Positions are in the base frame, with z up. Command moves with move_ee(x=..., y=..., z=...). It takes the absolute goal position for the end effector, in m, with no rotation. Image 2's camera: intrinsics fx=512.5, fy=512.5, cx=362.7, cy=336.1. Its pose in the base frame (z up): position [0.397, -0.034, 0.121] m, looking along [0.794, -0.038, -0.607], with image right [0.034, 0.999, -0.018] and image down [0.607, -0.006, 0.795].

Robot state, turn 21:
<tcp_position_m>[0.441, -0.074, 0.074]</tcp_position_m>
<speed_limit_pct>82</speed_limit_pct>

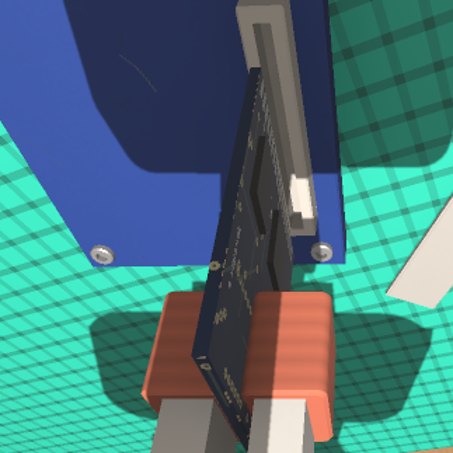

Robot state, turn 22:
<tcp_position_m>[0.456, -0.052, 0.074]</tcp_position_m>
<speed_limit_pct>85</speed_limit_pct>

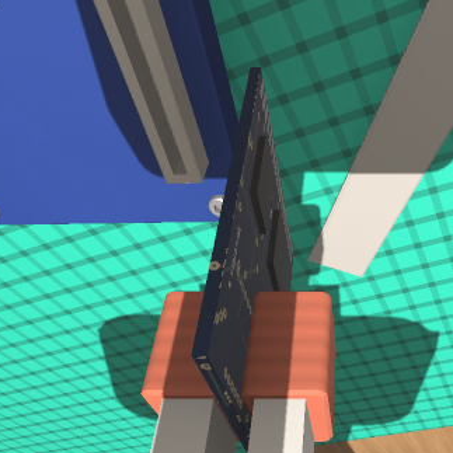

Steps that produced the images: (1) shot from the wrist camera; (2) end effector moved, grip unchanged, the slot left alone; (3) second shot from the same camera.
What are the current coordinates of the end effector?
[0.456, -0.052, 0.074]

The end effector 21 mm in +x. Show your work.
Now at [0.456, -0.052, 0.074]
Move by [0.021, 0.000, 0.000]
x: 0.456 + 0.021 = 0.477
y: -0.052 + 0.000 = -0.052
z: 0.074 + 0.000 = 0.074
So: move_ee(x=0.477, y=-0.052, z=0.074)

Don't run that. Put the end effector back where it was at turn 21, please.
move_ee(x=0.441, y=-0.074, z=0.074)
